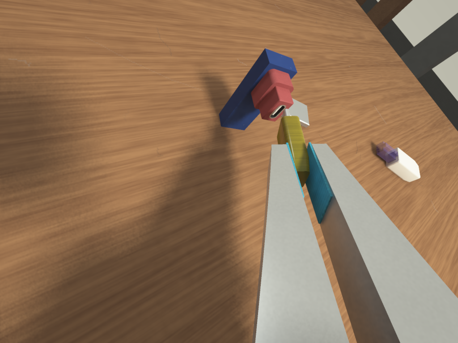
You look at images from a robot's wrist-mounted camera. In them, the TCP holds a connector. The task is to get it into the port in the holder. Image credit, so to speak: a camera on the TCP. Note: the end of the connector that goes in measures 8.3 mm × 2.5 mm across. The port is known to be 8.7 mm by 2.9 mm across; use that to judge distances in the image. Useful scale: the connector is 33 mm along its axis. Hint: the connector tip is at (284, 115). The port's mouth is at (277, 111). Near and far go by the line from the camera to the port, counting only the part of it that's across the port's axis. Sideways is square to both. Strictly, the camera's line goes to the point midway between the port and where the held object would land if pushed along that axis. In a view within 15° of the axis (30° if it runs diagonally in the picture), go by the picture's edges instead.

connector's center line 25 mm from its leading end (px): (294, 161)
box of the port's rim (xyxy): [270, 105, 284, 117]
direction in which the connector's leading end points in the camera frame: [-0.01, -0.82, 0.57]
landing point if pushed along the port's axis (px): (282, 106)
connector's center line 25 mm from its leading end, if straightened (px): (300, 167)

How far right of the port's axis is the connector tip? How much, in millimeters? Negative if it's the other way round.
3

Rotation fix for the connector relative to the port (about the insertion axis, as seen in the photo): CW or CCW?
CW

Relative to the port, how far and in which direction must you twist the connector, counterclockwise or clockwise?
Twist it 27° clockwise.

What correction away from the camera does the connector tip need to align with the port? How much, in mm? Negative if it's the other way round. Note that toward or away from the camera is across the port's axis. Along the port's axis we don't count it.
3

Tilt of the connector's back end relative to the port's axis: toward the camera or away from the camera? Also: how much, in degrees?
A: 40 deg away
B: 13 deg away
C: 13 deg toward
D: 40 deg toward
C

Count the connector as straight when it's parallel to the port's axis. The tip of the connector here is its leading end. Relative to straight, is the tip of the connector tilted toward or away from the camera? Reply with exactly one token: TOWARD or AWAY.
AWAY
